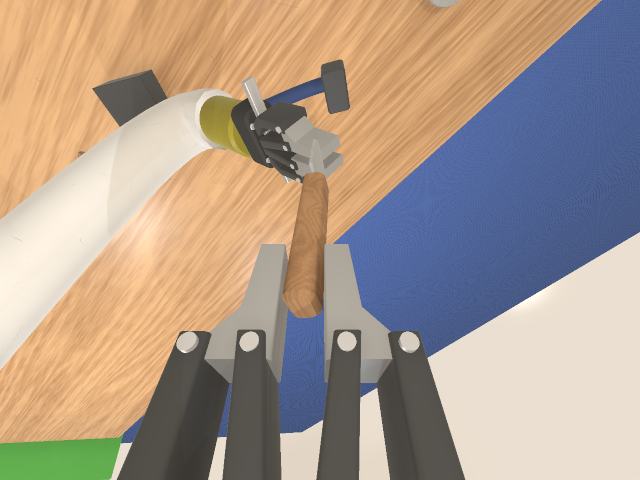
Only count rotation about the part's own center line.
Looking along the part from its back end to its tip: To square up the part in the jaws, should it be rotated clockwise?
Yes
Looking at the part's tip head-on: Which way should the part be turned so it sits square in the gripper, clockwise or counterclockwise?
Counterclockwise
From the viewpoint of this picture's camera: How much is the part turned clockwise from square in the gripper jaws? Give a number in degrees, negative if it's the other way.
-14
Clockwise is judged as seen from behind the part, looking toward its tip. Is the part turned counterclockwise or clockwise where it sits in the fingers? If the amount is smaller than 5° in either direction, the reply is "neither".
Counterclockwise
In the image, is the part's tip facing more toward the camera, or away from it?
Away
